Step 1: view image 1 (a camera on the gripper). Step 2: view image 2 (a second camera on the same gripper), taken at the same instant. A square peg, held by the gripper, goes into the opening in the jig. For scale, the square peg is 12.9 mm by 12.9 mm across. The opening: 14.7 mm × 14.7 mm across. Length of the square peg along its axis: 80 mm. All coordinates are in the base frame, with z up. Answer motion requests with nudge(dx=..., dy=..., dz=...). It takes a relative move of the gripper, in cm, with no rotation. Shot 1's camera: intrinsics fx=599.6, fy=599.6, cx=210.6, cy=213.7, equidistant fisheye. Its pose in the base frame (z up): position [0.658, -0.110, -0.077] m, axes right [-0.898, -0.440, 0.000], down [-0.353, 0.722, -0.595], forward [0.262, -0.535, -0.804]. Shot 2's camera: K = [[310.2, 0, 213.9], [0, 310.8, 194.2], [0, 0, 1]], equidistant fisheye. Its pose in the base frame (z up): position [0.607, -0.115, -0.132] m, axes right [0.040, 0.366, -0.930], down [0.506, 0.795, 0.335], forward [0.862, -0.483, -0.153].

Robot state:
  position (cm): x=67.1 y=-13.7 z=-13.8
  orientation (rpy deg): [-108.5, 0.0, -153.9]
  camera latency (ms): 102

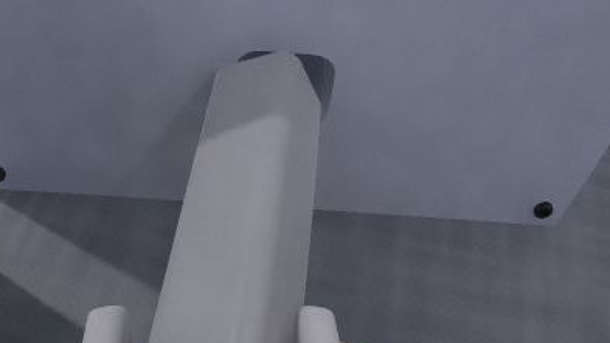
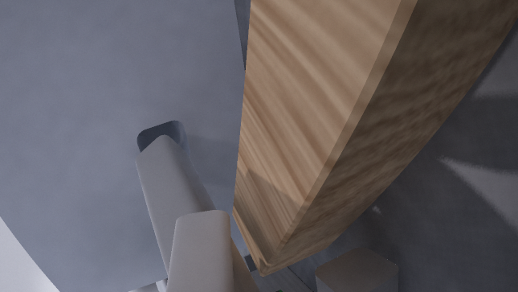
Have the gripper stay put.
nudge(dx=0.0, dy=0.0, dz=0.0)
